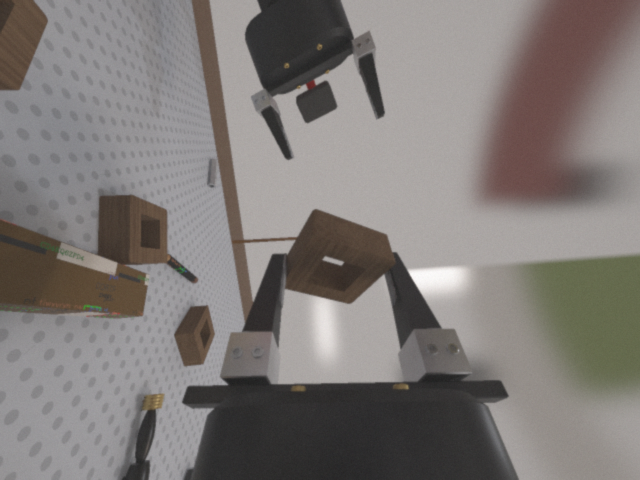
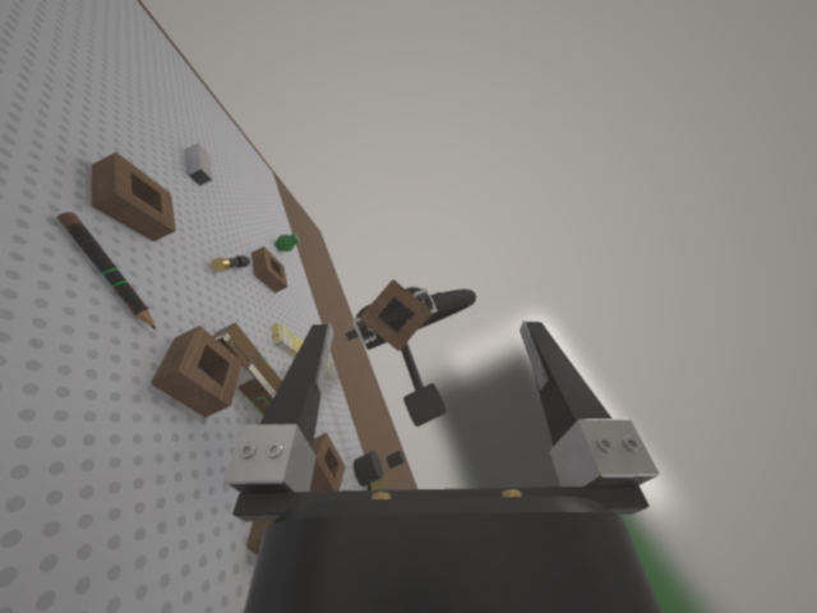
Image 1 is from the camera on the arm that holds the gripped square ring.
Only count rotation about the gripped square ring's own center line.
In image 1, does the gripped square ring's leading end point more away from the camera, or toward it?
Away
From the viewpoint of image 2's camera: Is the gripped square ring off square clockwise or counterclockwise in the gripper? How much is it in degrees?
Counterclockwise, 25 degrees
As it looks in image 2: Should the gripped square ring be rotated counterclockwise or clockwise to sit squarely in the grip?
Clockwise
